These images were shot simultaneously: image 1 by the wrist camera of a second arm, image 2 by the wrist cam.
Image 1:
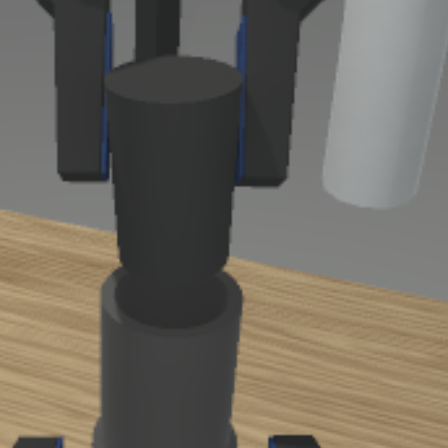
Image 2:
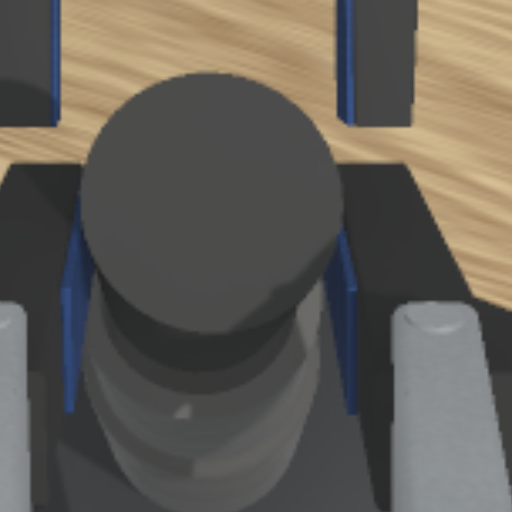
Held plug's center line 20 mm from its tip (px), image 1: (173, 165)
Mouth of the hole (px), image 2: (198, 291)
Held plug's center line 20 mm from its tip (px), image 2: (204, 236)
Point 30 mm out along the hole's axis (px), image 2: (195, 231)
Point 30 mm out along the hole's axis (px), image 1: (177, 167)
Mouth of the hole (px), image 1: (171, 294)
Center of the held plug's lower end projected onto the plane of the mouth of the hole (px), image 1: (171, 294)
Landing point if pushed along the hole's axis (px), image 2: (198, 290)
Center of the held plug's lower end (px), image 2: (197, 272)
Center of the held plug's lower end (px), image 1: (173, 254)
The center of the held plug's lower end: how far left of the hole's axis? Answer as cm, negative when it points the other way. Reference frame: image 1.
0.00
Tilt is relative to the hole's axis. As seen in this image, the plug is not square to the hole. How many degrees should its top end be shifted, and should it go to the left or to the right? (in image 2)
2.5 degrees, to the left
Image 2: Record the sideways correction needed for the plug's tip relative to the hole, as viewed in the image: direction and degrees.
Right, 2.5°
